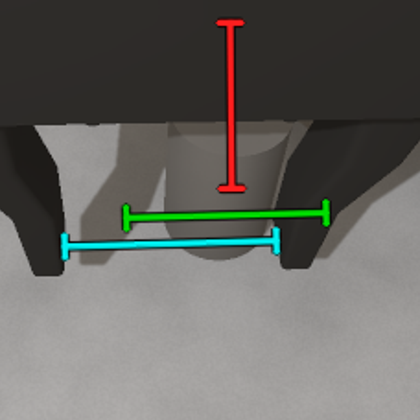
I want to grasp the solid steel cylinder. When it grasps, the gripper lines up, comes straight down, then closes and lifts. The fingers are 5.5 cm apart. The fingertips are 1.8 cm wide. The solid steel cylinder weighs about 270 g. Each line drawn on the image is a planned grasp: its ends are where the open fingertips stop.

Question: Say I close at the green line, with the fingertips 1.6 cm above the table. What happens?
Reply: It's held firmly, and lifts cleanly.
